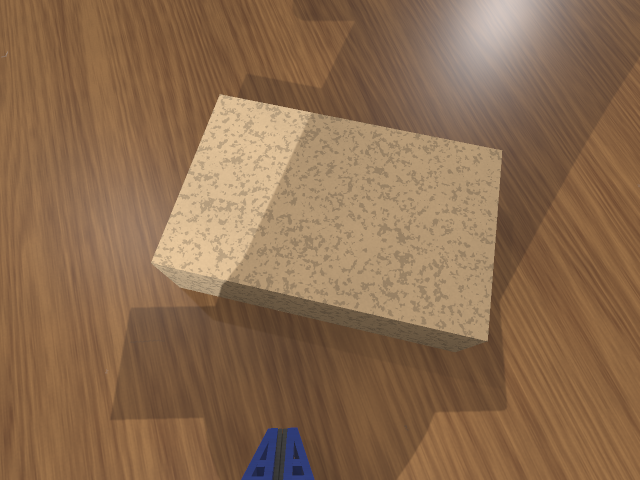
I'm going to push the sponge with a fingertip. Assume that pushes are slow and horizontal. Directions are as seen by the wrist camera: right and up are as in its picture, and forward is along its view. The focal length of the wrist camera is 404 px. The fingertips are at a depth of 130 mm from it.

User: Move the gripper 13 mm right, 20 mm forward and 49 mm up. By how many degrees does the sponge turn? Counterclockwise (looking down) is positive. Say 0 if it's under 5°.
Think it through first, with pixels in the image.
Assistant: The push goes from (283, 433) to (321, 276).
In the image, it goes mostly up.
The center of mass is at (335, 221). Projected to the push's height, it's at (334, 228).
The push's line passes through the center of mass.
Pushing up, through the center of mass, slides it with almost no turn.
Answer: 0
